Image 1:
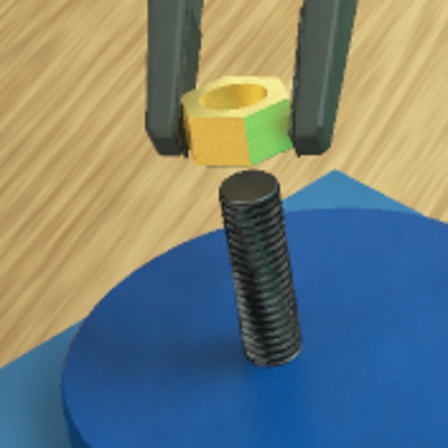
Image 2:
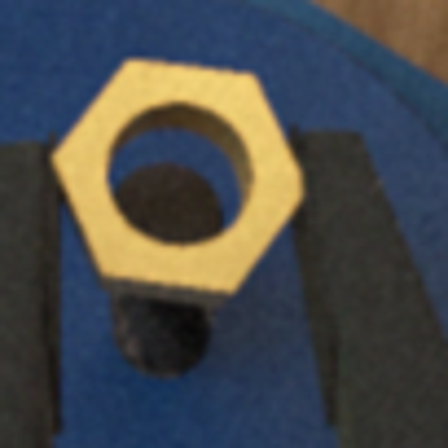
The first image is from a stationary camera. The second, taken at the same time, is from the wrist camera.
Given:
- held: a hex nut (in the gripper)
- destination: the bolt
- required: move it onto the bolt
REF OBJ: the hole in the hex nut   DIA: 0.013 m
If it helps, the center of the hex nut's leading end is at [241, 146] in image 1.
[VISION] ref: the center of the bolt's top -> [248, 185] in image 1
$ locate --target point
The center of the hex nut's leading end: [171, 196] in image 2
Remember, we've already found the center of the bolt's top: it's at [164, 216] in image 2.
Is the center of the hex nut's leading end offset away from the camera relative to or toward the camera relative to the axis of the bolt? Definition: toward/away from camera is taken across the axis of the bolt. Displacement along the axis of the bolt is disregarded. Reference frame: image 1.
away
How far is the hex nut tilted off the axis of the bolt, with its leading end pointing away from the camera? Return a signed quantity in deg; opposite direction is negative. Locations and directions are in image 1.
-9.9
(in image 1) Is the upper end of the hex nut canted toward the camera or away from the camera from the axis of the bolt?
away
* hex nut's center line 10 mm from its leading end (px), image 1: [234, 97]
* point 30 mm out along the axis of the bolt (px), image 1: [228, 51]
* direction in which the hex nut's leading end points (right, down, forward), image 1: [0.11, 0.92, 0.38]
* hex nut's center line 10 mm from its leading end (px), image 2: [179, 173]
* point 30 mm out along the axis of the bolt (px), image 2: [168, 90]
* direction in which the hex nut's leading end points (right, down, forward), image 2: [0.04, 0.31, 0.95]
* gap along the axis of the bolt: 8.3 mm
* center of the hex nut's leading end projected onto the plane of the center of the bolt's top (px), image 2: [170, 226]
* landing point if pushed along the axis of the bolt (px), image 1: [247, 182]
